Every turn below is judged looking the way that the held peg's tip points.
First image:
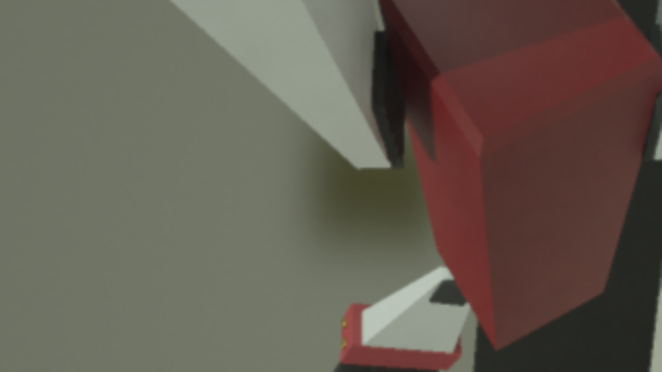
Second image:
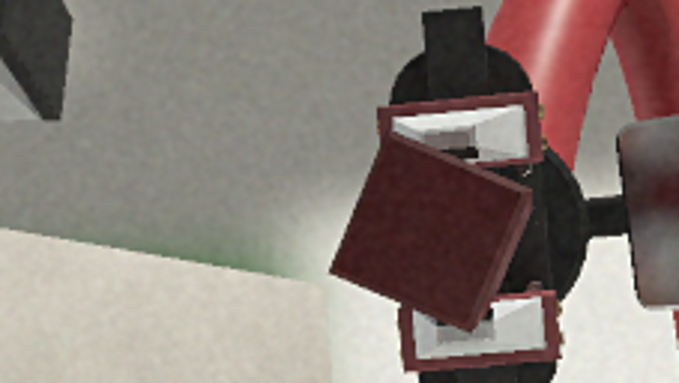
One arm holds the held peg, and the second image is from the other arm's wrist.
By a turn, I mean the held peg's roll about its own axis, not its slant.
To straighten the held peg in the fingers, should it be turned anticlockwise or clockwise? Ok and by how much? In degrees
28° clockwise
